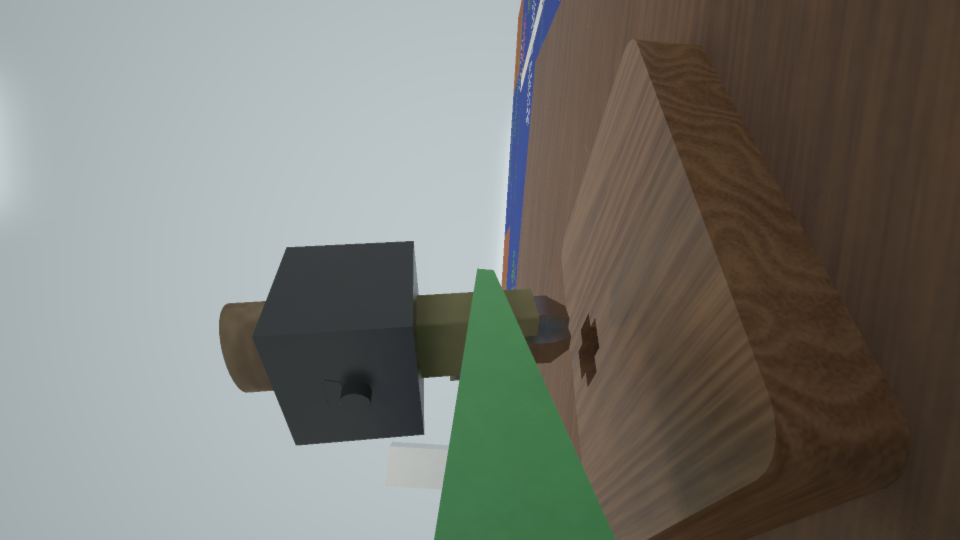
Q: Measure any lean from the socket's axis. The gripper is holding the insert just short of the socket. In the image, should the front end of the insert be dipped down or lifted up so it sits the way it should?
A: down
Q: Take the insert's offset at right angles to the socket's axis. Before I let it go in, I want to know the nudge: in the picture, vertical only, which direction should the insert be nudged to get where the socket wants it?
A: Down
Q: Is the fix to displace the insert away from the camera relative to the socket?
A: Yes
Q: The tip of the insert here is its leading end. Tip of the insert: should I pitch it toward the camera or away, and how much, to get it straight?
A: Toward, 2°
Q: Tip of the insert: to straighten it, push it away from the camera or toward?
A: Toward
